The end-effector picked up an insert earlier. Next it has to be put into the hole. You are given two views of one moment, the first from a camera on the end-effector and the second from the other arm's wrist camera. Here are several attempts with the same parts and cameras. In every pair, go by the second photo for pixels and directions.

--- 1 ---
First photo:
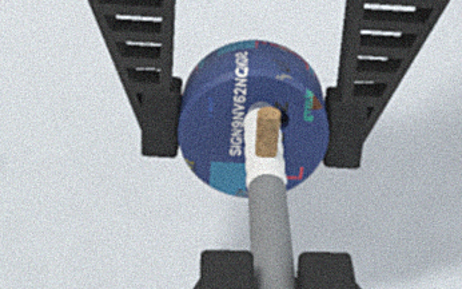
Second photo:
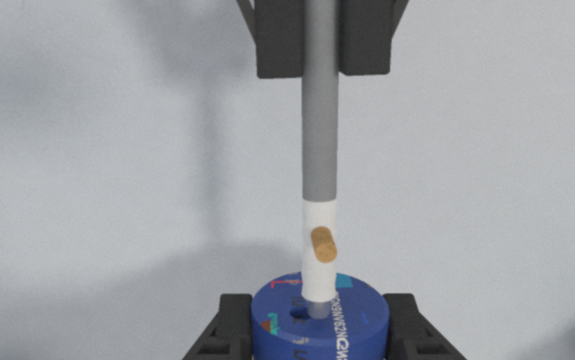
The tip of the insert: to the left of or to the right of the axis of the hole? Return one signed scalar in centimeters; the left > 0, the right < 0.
-0.4

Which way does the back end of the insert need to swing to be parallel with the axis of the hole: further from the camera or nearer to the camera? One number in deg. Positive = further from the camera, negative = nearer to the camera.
-2
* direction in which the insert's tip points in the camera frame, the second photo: [0.03, 0.93, 0.38]
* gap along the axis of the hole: 0.2 cm

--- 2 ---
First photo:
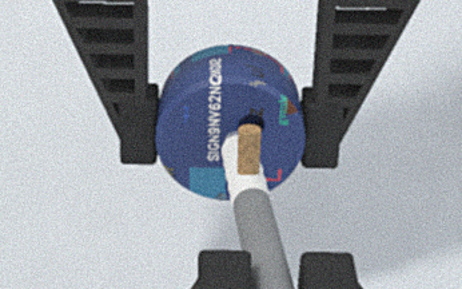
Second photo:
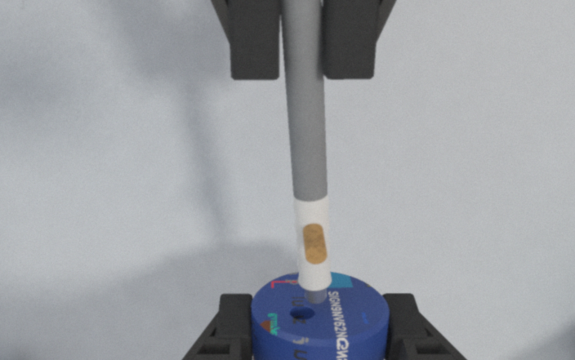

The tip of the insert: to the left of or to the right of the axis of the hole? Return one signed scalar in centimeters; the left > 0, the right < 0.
-0.3

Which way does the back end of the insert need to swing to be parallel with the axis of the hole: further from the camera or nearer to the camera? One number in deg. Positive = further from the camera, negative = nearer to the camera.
8
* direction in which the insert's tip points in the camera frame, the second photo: [0.09, 0.84, 0.54]
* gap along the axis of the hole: 0.3 cm
